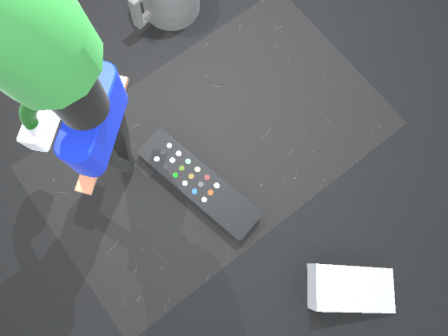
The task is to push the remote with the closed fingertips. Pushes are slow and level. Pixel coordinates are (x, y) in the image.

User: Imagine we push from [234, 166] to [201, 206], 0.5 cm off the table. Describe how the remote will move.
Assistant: It slides, and turns clockwise by about 35° (seen from above).
